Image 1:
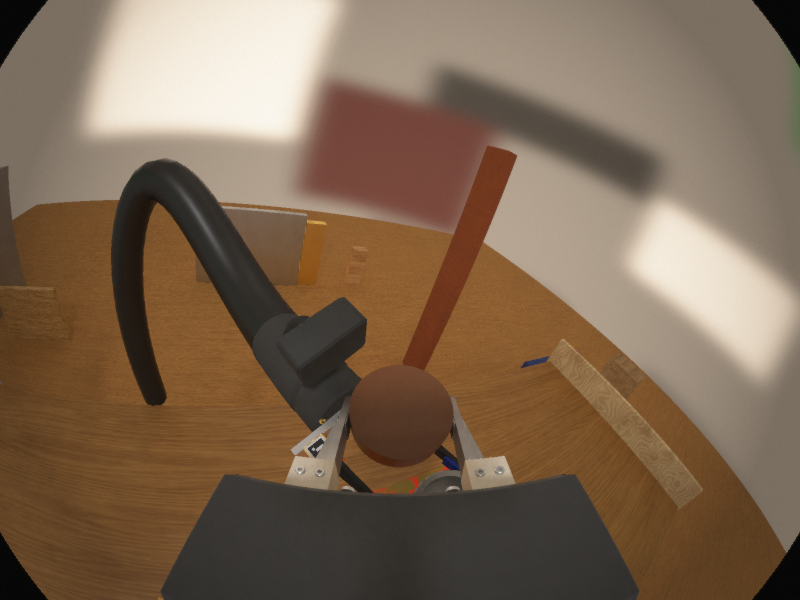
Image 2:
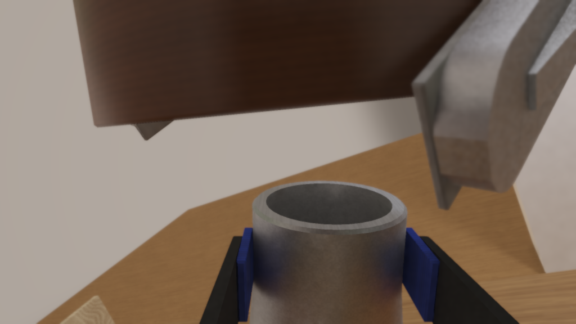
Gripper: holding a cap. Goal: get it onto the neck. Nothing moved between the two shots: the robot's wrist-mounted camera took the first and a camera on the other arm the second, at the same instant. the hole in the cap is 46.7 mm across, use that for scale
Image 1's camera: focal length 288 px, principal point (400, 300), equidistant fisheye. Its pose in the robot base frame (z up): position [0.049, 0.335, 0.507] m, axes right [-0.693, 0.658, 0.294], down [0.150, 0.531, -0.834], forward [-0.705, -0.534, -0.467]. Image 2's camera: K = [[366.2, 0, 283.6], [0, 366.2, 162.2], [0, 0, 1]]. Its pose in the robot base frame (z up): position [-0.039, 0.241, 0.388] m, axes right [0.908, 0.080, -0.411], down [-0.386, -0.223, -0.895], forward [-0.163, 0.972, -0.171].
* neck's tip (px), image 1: (450, 504)
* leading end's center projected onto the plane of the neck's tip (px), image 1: (399, 438)
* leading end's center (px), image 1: (398, 422)
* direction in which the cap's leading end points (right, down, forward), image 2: [0.10, 0.99, 0.14]
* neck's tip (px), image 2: (328, 200)
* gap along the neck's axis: 31.2 mm
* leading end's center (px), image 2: (297, 108)
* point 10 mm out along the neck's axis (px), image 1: (452, 503)
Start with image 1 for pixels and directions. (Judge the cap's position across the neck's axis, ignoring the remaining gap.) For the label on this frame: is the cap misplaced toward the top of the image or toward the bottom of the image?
Top
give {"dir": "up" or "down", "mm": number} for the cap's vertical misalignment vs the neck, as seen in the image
{"dir": "up", "mm": 44.1}
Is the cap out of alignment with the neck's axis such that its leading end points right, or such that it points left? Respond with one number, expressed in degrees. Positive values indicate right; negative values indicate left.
-7
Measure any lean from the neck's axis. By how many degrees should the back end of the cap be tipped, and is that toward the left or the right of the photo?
7°, toward the left.
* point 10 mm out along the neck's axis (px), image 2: (328, 167)
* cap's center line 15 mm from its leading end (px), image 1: (401, 411)
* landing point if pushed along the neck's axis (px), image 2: (295, 306)
